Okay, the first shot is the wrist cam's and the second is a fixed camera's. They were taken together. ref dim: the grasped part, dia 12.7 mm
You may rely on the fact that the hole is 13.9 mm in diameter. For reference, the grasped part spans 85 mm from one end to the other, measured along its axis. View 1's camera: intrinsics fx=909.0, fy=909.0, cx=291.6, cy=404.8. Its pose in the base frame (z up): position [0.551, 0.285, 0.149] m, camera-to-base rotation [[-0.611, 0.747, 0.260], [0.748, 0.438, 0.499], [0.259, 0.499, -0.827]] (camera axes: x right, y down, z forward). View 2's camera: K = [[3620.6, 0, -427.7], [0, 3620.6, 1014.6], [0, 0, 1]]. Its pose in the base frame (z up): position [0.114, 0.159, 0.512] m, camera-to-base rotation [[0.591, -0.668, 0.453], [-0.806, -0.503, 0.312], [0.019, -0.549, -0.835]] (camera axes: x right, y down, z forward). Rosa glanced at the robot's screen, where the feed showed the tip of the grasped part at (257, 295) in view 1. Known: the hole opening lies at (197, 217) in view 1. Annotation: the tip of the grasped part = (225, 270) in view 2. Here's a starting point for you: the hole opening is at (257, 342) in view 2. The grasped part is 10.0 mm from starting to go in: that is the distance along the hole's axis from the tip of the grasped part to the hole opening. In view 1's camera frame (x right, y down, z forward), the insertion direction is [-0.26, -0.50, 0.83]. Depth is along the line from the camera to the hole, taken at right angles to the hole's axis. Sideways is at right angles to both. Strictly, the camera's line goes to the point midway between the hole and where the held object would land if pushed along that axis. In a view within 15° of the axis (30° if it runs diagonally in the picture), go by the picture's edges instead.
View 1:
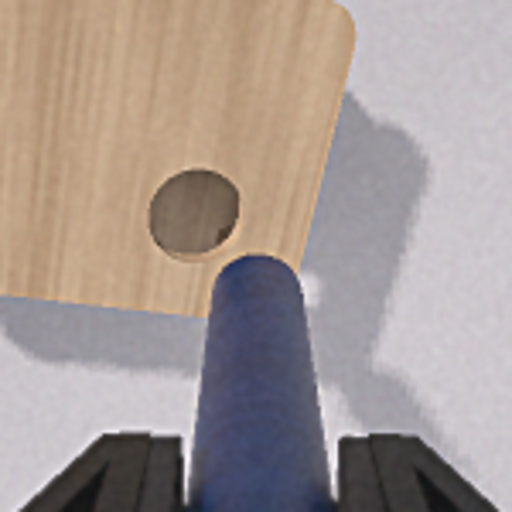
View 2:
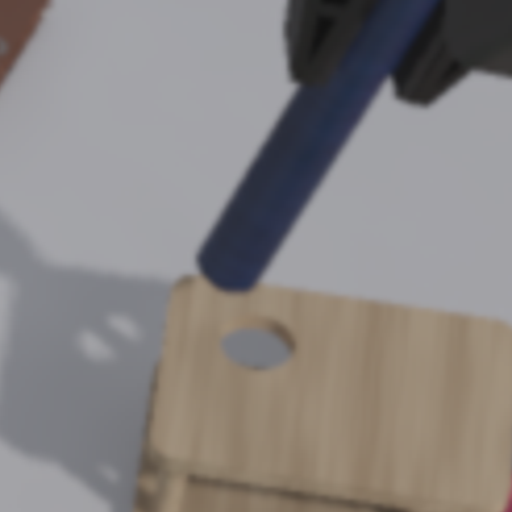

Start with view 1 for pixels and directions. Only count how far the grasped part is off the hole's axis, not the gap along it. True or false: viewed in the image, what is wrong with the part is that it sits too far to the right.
True
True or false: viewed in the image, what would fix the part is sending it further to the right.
False
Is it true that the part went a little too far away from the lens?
Yes
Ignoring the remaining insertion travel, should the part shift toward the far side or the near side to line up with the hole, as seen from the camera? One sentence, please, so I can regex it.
It should shift toward the near side.
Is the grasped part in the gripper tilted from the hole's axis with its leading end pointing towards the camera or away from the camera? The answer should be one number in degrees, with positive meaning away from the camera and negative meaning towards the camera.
10
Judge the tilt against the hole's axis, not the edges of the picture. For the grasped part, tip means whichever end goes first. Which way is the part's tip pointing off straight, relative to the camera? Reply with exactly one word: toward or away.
away
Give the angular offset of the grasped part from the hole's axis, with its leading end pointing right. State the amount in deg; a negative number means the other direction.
9
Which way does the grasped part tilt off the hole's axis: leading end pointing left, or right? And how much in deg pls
9 deg right
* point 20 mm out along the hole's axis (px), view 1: (225, 270)
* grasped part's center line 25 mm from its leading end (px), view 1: (258, 367)
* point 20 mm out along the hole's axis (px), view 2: (276, 263)
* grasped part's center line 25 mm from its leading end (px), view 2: (281, 180)
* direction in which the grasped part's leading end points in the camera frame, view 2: [-0.24, 0.47, 0.85]
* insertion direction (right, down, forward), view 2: [-0.02, 0.55, 0.84]
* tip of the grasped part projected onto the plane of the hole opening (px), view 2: (216, 309)
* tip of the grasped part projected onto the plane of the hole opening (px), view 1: (241, 268)
